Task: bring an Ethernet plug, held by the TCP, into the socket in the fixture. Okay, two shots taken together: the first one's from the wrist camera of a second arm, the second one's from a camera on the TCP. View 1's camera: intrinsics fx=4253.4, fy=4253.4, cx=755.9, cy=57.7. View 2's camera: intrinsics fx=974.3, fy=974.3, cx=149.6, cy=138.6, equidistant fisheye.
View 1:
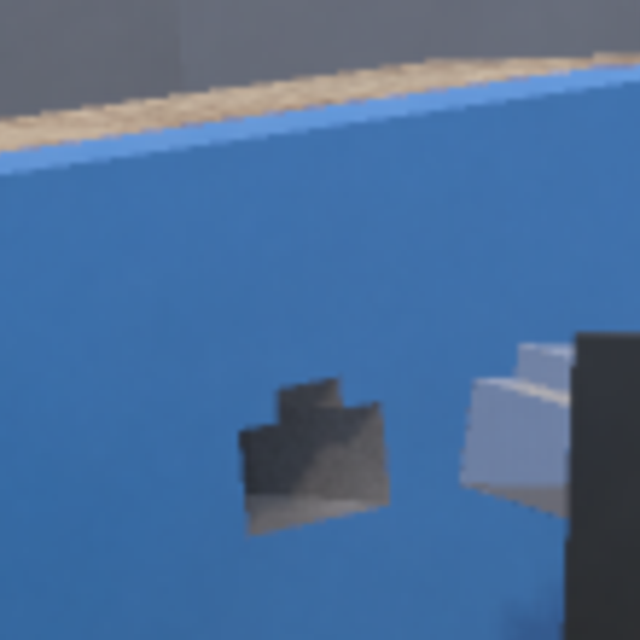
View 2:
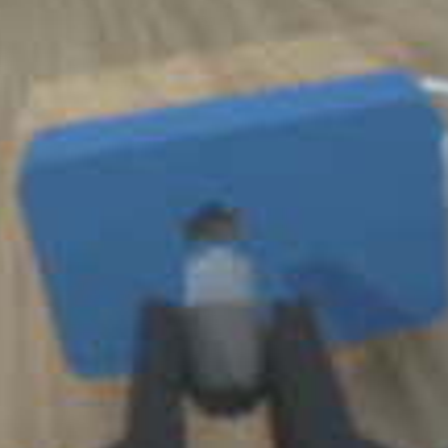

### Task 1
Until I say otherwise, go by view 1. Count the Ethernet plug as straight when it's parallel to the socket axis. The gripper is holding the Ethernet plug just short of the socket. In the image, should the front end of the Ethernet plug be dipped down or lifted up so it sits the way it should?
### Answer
down

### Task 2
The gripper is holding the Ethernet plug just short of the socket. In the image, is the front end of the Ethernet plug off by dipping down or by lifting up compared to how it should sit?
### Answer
up

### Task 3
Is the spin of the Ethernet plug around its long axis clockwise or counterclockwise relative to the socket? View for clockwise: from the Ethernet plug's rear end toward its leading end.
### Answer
clockwise

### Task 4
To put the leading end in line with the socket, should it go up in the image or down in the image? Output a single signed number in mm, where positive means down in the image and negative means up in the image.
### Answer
+3.3

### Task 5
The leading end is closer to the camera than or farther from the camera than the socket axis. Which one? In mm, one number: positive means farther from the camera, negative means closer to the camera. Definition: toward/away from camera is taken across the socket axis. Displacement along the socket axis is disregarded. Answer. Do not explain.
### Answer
-0.5
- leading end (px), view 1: (535, 431)
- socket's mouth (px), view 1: (315, 468)
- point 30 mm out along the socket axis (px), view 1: (621, 491)
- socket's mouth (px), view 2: (212, 228)
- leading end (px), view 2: (217, 270)
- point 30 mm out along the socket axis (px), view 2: (221, 306)
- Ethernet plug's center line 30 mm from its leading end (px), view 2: (226, 384)
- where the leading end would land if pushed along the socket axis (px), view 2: (210, 215)
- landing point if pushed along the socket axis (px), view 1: (313, 418)

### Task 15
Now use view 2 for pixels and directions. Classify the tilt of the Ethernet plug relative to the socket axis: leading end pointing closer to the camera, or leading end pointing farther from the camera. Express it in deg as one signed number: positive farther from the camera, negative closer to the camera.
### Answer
-9

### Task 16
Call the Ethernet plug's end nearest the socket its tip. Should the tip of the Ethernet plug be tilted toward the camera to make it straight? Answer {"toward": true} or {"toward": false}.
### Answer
{"toward": false}
